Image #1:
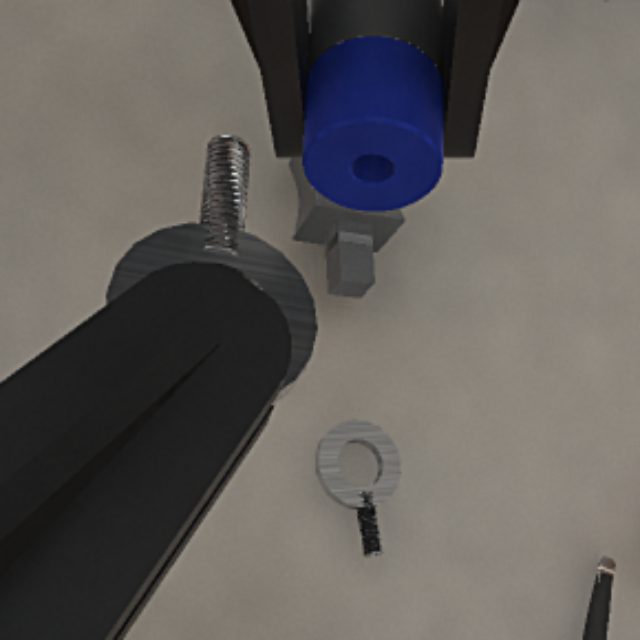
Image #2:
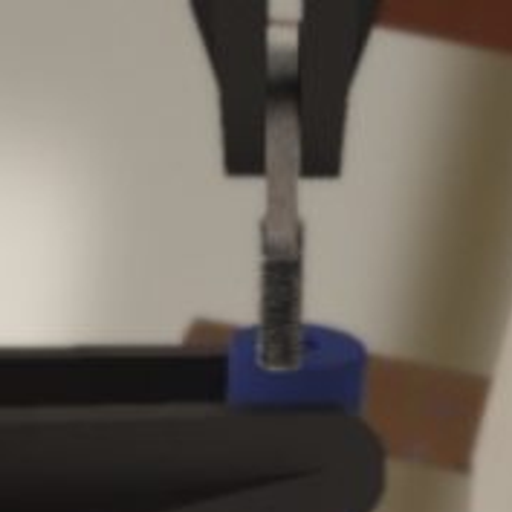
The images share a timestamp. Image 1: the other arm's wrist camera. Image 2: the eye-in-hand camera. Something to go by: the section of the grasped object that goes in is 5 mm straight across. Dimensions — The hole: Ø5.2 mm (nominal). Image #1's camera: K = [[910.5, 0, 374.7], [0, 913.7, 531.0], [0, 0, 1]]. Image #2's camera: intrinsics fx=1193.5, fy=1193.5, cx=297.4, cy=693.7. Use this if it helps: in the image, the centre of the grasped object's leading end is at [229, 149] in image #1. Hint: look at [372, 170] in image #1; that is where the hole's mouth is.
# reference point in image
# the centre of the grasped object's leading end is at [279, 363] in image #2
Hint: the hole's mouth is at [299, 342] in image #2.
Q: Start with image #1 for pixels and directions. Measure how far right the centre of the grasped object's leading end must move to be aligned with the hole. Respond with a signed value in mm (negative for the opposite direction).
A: +16.9
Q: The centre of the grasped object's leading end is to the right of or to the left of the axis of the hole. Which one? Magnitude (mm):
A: 16.9 mm left
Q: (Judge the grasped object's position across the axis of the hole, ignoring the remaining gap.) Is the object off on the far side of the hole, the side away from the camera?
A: No
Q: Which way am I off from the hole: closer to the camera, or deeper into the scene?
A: Closer to the camera.
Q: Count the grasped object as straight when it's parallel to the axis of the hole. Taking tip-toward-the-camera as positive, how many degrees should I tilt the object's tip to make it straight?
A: 3 degrees
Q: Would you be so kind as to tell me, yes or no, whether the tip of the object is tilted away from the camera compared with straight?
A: Yes
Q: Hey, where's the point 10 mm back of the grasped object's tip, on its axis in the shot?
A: [222, 222]
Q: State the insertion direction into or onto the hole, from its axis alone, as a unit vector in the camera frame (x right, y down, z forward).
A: [0.02, -0.96, 0.28]
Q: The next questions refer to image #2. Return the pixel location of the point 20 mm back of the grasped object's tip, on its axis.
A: [282, 168]
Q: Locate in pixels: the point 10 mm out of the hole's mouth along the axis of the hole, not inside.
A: [306, 259]
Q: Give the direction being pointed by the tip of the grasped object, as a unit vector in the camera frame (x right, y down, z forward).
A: [-0.02, 0.81, 0.58]
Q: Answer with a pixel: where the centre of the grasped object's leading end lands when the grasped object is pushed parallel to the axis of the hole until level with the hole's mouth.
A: [277, 393]
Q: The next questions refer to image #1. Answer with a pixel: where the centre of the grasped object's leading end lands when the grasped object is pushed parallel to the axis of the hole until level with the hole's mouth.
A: [231, 124]
